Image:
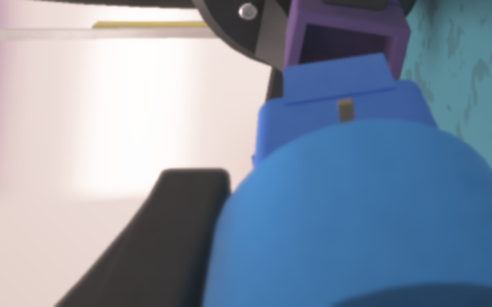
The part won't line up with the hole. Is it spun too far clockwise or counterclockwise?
It's spun 17° too far counterclockwise.

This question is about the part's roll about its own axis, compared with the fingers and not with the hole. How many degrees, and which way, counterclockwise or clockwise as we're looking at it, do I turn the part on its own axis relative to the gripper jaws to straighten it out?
5 degrees clockwise

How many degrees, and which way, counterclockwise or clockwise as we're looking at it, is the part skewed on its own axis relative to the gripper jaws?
5 degrees counterclockwise

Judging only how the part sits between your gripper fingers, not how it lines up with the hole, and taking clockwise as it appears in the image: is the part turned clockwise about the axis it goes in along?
No

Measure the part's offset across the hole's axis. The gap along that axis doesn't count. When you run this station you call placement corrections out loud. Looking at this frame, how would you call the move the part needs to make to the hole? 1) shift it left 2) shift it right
2

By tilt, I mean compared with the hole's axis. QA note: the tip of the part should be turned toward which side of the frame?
Right
